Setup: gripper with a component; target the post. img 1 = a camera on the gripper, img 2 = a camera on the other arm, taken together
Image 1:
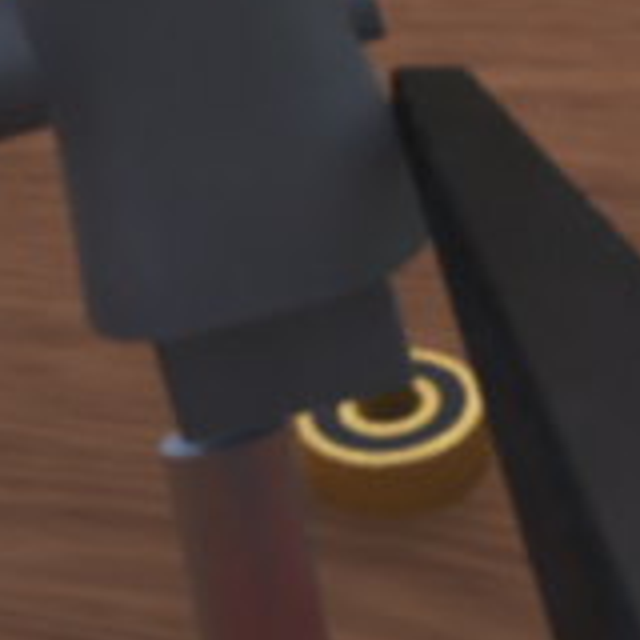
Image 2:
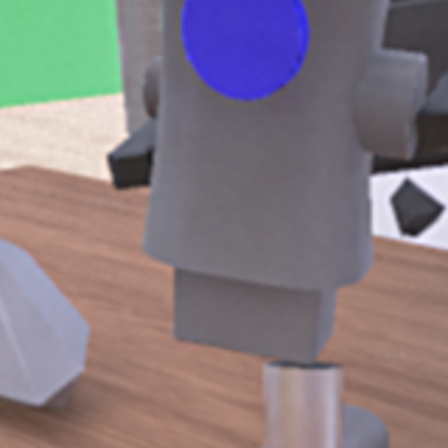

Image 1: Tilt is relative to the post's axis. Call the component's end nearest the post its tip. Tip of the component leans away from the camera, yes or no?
No
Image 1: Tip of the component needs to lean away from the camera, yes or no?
Yes
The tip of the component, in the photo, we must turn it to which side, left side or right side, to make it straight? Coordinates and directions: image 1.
left
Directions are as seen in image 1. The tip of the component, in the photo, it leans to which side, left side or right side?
right
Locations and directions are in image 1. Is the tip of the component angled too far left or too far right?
Too far right
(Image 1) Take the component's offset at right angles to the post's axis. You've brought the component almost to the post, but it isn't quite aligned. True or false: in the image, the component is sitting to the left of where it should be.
False
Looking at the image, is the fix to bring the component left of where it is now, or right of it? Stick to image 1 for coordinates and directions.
The fix is to bring it left.
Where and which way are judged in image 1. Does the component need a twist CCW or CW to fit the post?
It needs an 8° twist CCW.
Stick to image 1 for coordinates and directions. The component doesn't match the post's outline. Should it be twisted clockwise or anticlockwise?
anticlockwise
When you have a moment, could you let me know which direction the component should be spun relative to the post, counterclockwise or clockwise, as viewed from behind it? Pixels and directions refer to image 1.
Counterclockwise
